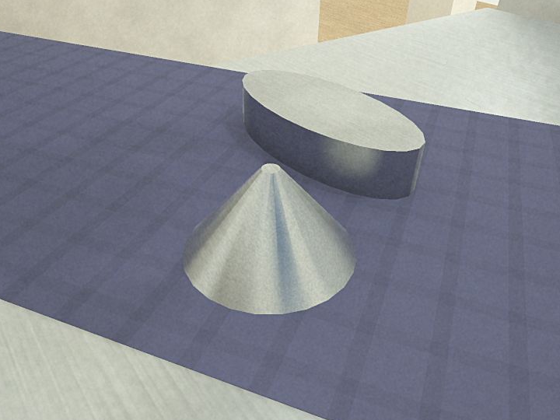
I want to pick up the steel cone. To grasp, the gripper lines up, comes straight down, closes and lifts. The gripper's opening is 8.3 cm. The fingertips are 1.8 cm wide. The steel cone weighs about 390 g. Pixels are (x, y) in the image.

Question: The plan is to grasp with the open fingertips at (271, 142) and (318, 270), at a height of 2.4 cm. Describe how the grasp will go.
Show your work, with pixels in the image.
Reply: Way in: clear.
The fingers overlap it by 1.3 cm from their tips.
They meet a corner or a slope.
That's too steep for friction to hold.
Answer: It slips out of the fingers as they lift.
